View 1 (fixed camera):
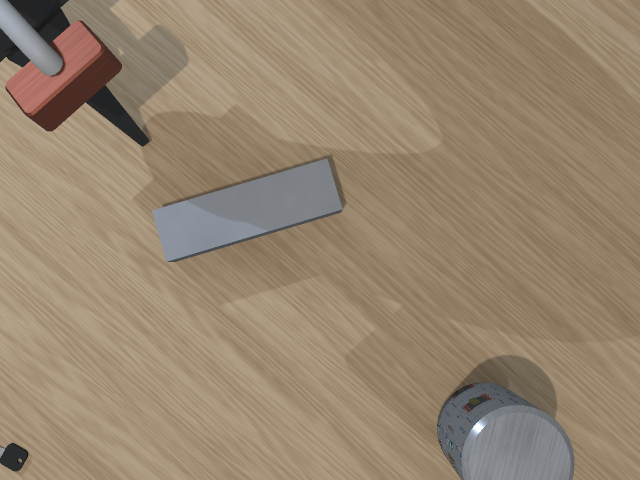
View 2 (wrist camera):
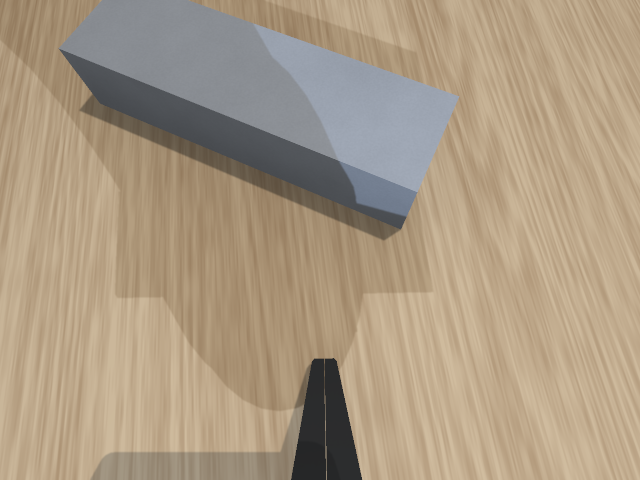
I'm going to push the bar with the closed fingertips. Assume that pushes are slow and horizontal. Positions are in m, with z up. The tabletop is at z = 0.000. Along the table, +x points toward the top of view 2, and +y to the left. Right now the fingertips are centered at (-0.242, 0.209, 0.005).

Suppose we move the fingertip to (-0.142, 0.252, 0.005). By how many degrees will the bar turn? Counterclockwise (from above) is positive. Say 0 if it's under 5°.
-13
